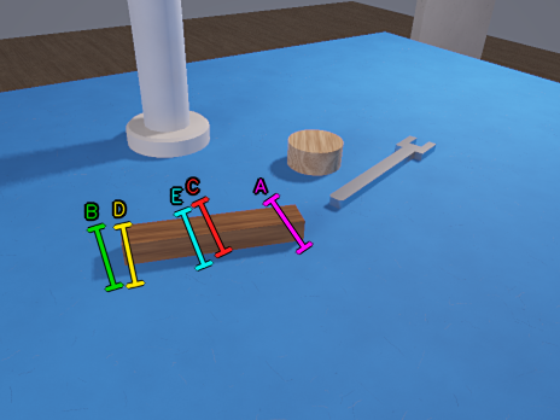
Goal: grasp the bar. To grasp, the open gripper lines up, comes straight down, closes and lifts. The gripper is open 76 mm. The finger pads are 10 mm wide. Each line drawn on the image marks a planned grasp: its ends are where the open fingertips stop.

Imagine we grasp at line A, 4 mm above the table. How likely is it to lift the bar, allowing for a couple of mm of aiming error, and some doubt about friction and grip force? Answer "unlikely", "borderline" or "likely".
likely
